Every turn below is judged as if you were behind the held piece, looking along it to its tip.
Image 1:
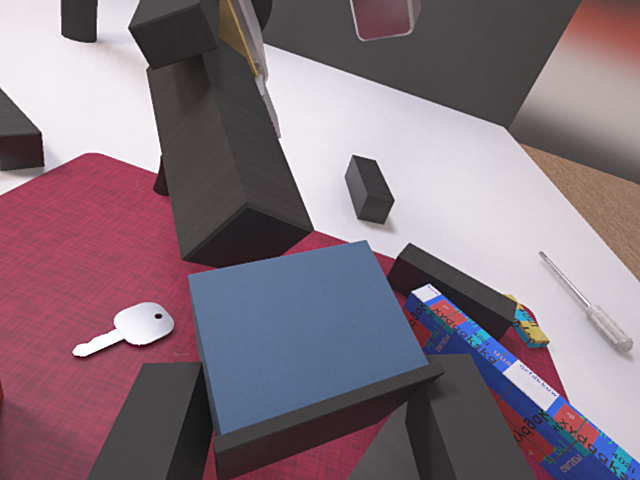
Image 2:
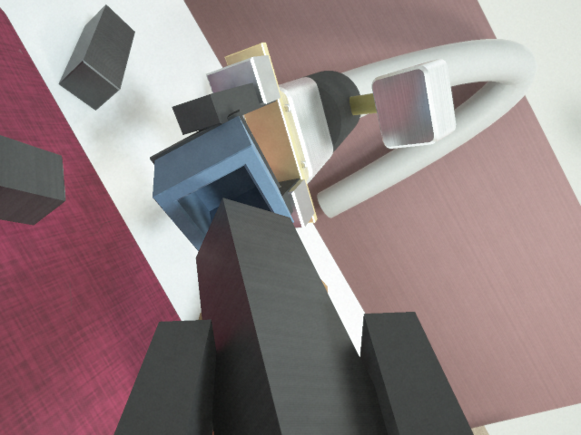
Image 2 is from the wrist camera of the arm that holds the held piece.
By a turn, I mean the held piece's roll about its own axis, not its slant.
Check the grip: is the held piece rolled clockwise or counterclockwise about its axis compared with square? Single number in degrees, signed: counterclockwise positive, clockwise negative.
-29
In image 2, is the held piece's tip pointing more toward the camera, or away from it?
Away
